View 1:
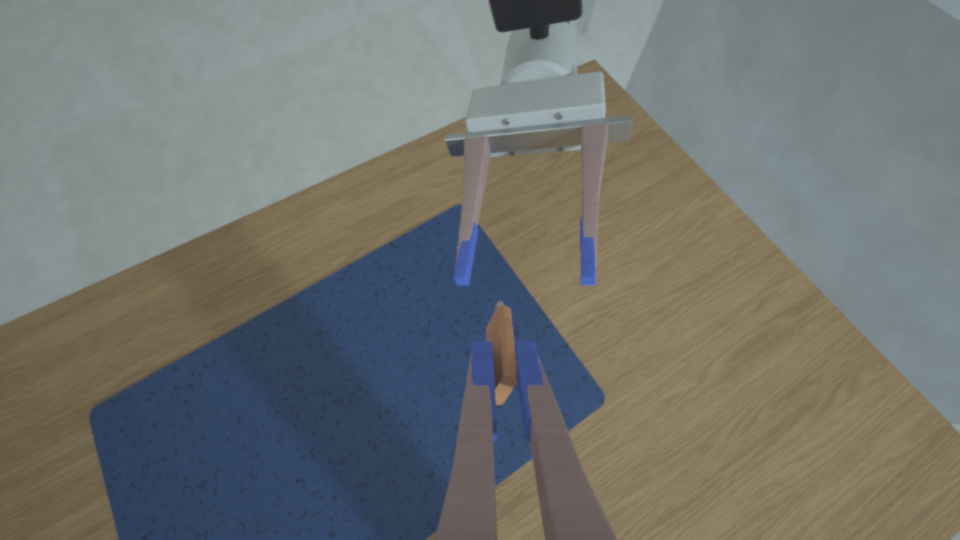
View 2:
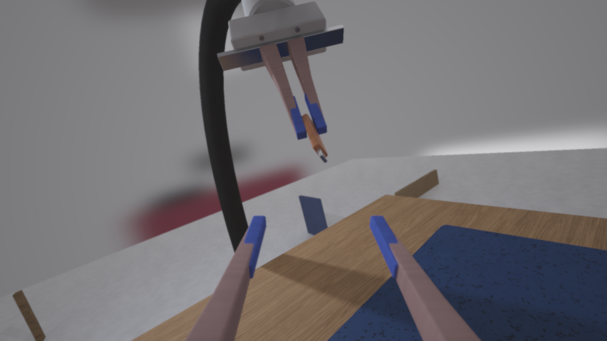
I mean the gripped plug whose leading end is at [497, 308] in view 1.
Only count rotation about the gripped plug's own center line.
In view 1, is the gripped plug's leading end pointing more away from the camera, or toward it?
away
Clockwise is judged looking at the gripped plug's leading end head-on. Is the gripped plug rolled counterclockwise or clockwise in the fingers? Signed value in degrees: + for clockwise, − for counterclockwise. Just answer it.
-23
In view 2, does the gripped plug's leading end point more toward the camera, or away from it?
toward
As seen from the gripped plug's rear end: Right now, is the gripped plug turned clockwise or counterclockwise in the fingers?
clockwise
